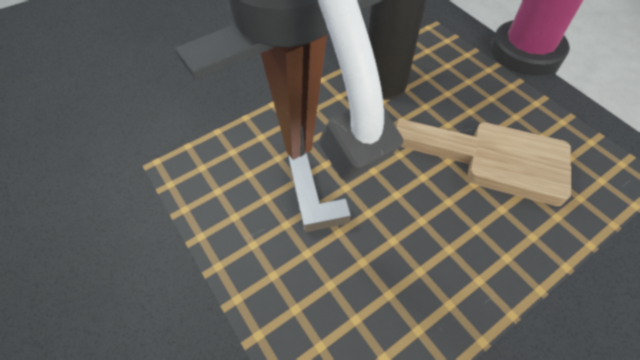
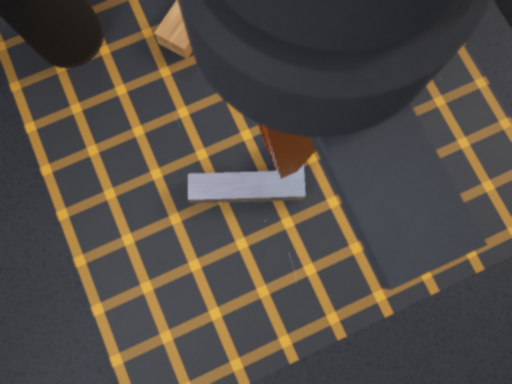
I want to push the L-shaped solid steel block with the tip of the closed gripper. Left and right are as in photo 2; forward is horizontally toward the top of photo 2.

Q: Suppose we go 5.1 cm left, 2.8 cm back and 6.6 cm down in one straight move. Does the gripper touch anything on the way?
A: No.
